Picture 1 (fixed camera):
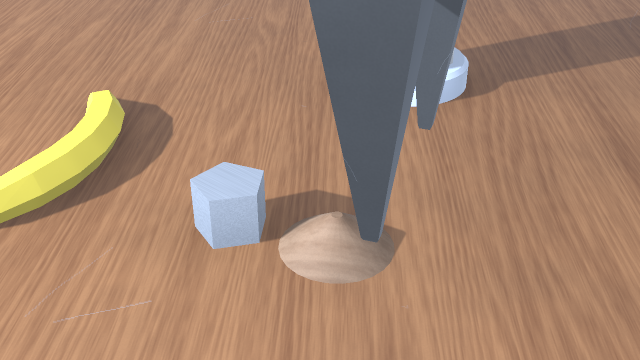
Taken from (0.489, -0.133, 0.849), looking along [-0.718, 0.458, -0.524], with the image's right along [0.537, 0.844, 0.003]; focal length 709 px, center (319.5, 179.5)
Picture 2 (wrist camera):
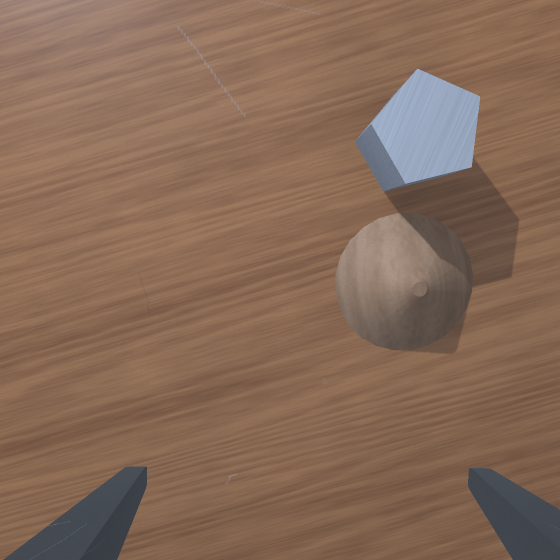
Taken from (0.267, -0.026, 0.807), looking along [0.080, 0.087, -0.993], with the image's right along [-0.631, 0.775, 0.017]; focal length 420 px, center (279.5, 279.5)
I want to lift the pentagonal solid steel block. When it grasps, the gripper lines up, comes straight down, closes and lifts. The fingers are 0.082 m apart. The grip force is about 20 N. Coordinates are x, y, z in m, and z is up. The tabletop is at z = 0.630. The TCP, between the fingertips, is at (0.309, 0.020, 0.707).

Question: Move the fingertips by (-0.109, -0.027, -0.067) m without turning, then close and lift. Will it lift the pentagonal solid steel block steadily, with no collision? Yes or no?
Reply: Yes
